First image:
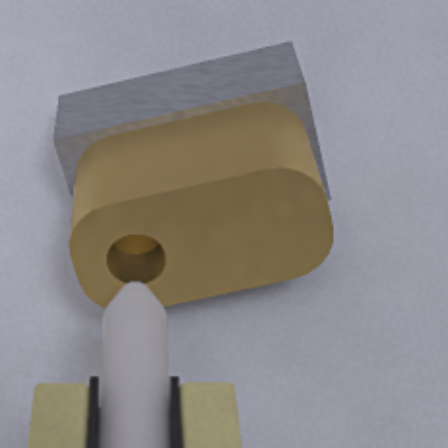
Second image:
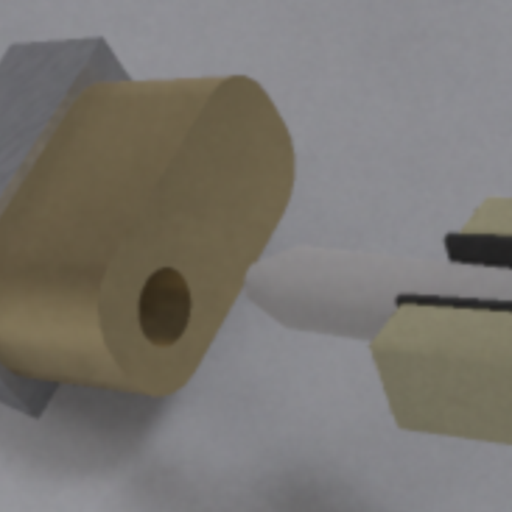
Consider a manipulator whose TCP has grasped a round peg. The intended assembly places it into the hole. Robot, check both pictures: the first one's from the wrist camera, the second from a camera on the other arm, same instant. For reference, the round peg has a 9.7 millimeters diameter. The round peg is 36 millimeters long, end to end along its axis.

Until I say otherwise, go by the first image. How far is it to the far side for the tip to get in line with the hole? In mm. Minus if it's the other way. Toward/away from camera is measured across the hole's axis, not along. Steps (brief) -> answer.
The first image: tip at (135, 293), hole at (136, 259)
The second image: tip at (256, 282), hole at (165, 307)
Let g be the gap along the axis, d the offset away from the first image's camera, and s the offset to the right in the first image
s ≈ -0.2 mm
In the first image it looks 5.3 mm out along the axis: 0.56 g + 0.83 d = 5.3
In the second image it looks -3.9 mm across the axis (down is positive): 0.76 d - 0.65 s = -3.9
Solving: g = 17.3 mm, d = -5.3 mm
=> 5.3
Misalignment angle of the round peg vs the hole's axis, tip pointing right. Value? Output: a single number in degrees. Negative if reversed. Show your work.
Tip at (135, 293)
30 mm back along its center line: (134, 441)
If it were straight, that would be at (136, 430)
The difference has a component of 1.7 px left
At about 7.55 px/mm, that's 1.7 / 7.55 = 0.2 mm
Its tail end leans asin(0.2 / 30) = 0° that way
=> 0
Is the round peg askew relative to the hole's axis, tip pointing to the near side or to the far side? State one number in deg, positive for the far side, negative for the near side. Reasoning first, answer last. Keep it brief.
If it were straight, the round peg would be seen about 36° from end-on
It's seen about 40° from end-on
Its tail end leans 40 - 36 = 4° to the far side, so its tip points to the near side
=> -4
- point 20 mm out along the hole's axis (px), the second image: (290, 318)
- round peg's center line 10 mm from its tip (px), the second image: (326, 291)
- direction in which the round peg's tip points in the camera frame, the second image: [-0.75, -0.21, 0.62]
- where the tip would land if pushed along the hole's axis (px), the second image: (149, 274)
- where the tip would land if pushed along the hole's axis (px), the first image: (134, 233)
